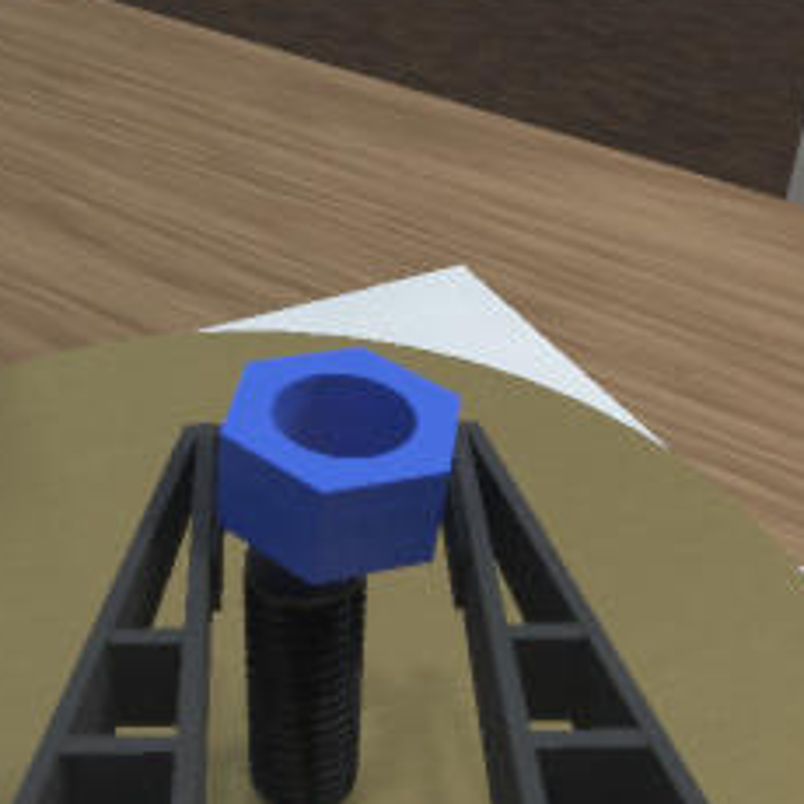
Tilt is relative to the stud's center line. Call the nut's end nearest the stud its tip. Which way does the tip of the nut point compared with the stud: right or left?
Left

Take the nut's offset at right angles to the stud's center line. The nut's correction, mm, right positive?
-2.5 mm

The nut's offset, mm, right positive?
2.5 mm

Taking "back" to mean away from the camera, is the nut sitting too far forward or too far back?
too far forward
